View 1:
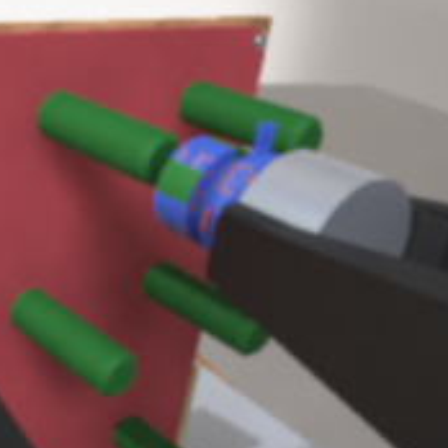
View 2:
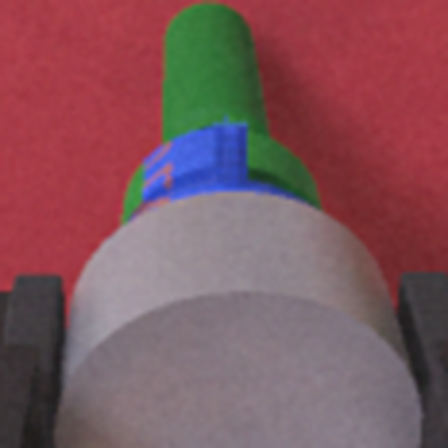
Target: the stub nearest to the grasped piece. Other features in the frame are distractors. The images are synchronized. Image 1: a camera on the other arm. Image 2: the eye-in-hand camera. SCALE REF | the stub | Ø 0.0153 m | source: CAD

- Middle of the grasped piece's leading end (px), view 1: [191, 184]
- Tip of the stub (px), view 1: [164, 161]
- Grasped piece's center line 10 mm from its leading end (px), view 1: [221, 198]
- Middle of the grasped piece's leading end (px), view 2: [221, 215]
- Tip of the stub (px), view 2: [217, 161]
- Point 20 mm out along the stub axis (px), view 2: [223, 234]
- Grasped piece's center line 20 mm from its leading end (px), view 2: [228, 298]
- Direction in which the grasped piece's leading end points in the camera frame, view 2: [-0.04, -0.36, 0.93]
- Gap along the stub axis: 10.0 mm
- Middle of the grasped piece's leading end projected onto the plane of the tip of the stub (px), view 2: [219, 180]
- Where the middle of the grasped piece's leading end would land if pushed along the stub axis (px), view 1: [163, 172]
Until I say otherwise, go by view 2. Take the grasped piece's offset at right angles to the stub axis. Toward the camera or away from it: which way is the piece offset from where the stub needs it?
Away
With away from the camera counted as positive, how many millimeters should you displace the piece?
-3.0 mm
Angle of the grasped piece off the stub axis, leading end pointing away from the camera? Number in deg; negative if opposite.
0
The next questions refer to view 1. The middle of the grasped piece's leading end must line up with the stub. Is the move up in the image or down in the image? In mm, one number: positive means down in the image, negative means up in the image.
-2.6
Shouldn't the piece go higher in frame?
Yes
